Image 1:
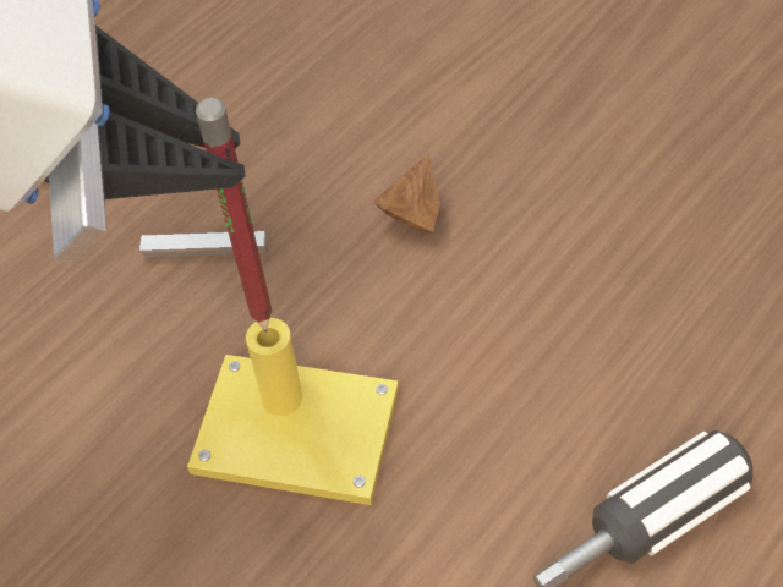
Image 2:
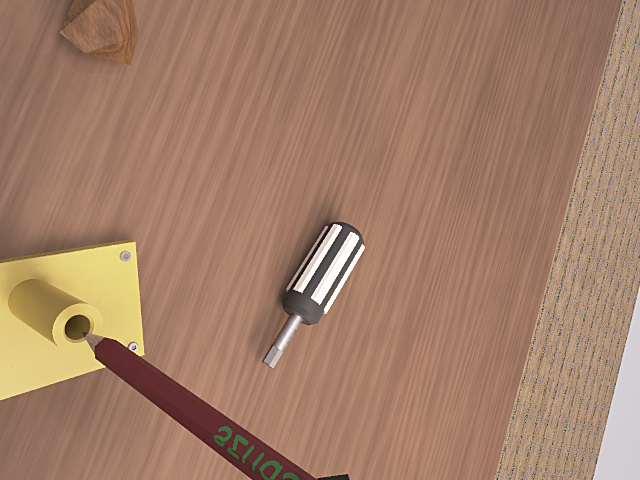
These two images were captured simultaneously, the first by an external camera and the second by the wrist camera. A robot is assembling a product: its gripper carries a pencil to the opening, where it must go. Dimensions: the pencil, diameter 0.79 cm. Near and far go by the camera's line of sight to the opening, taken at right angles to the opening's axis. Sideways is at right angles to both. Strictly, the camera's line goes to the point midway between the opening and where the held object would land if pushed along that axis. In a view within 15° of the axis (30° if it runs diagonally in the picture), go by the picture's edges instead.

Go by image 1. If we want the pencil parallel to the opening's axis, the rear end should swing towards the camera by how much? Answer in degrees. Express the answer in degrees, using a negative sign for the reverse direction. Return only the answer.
-7.0

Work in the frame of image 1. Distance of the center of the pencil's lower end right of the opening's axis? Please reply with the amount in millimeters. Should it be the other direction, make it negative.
0

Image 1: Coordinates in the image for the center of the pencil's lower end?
(265, 331)

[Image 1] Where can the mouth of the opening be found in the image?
(268, 336)

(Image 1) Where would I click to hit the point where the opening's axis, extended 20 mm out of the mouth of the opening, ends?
(260, 304)

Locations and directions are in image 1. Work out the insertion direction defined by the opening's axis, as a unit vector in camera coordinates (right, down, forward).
[0.04, 0.59, 0.81]

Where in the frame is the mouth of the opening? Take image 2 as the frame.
(78, 327)

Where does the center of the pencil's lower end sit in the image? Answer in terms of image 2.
(83, 332)

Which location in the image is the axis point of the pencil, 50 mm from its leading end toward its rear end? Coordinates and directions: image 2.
(171, 397)

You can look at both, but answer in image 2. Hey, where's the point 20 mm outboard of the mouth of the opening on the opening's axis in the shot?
(105, 343)

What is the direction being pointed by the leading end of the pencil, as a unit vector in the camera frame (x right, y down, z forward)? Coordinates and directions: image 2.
[-0.74, -0.23, 0.63]

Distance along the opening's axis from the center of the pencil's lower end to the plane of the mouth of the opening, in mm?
4 mm

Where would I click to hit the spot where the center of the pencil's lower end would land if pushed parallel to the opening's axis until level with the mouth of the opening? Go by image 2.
(78, 329)

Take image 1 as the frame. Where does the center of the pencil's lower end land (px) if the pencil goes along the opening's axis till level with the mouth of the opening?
(267, 337)
